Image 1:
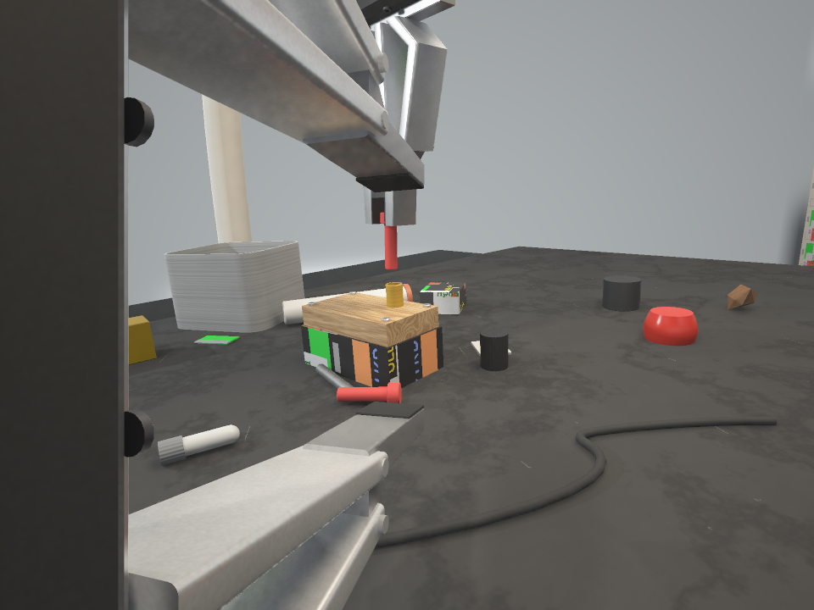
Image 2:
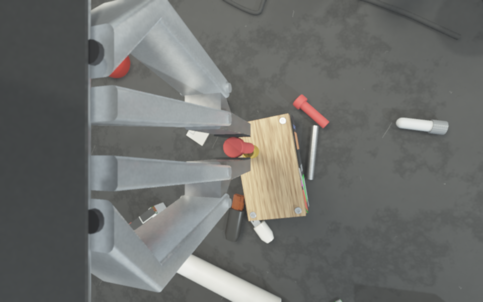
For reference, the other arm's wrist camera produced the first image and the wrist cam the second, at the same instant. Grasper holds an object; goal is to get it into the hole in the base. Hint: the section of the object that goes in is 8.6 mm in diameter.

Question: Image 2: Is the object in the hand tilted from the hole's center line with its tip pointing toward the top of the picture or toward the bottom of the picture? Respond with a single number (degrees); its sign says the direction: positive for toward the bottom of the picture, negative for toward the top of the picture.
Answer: +2
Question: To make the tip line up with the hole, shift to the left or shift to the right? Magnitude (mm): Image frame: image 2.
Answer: 3.9 mm left
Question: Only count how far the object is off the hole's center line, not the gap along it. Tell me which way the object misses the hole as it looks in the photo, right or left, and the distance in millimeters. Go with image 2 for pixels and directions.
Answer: Right, 3.9 millimeters
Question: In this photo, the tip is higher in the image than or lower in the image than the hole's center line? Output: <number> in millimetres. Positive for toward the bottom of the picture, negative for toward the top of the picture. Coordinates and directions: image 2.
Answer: -3.6
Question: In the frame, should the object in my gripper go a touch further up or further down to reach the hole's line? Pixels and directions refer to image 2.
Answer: down
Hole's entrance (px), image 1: (393, 283)
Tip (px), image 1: (391, 268)
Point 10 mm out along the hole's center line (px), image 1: (393, 269)
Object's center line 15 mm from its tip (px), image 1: (391, 247)
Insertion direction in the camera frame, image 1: [0.06, 0.97, 0.25]
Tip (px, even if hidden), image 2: (249, 147)
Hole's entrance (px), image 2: (248, 151)
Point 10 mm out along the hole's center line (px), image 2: (245, 152)
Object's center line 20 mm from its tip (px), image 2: (241, 147)
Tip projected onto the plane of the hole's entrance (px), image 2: (252, 147)
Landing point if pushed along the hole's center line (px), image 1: (392, 285)
